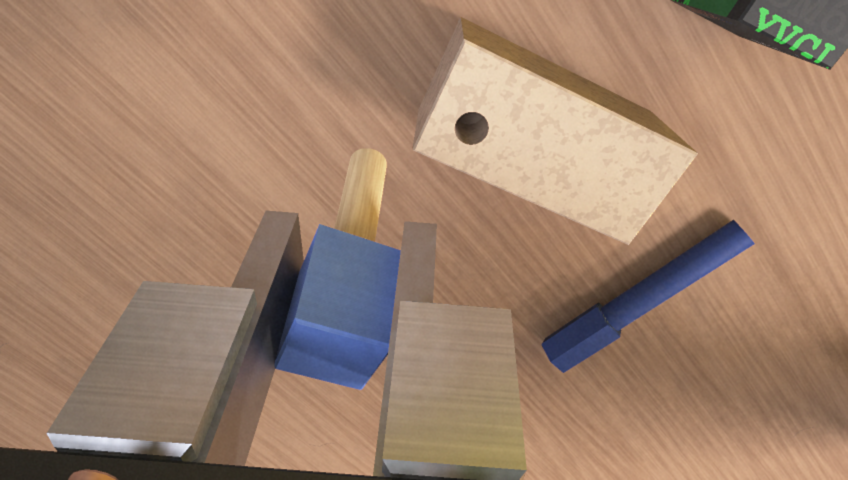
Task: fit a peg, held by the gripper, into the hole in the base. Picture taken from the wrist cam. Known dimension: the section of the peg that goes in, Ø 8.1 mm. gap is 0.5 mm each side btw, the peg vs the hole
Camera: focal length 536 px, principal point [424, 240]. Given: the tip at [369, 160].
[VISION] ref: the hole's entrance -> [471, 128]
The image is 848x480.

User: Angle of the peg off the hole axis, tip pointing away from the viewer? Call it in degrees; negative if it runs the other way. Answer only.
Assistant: -16

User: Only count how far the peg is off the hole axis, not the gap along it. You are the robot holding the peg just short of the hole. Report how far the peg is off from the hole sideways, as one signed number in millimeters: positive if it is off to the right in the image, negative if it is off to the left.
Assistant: -23.8 mm

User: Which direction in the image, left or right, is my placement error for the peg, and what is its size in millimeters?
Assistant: Left, 23.8 mm
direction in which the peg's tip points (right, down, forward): [0.05, -0.72, 0.69]
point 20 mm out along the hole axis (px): [475, 156]
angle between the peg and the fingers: 6 degrees
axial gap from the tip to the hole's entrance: 0.0273 m
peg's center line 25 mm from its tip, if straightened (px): [351, 211]
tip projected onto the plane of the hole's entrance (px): [382, 121]
